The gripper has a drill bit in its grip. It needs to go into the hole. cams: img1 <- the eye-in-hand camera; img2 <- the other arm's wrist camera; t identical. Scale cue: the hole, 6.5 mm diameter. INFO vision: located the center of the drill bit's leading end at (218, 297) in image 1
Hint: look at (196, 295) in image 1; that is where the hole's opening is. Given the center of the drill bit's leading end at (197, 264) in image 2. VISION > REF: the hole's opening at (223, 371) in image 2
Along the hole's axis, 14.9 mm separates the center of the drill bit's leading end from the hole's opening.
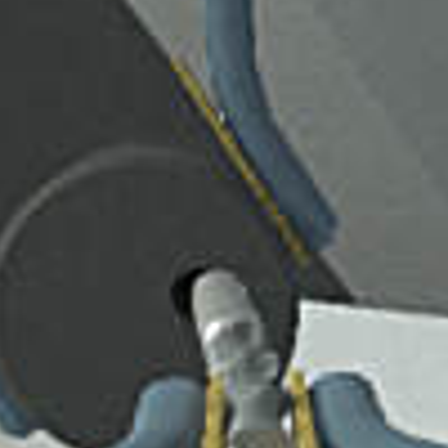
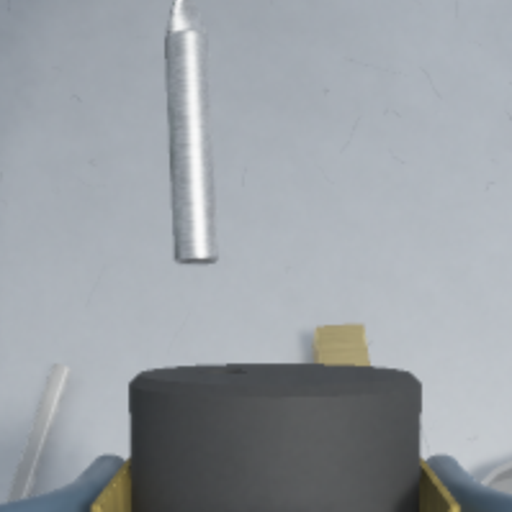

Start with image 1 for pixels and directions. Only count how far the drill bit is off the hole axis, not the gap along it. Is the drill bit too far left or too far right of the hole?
right
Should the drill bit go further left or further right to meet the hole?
left
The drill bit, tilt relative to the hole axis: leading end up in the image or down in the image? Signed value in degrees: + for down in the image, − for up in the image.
0
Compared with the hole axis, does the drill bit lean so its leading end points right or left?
Left
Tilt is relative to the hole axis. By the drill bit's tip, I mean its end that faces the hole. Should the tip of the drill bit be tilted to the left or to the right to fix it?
The tip should be tilted to the right.
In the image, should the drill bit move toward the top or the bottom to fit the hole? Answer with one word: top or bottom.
bottom
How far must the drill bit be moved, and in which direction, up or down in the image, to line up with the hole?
2 mm down
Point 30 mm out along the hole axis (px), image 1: (189, 337)
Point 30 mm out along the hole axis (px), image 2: (223, 154)
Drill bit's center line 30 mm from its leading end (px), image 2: (187, 54)
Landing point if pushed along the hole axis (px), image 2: (197, 371)
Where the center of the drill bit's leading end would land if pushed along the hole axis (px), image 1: (220, 279)
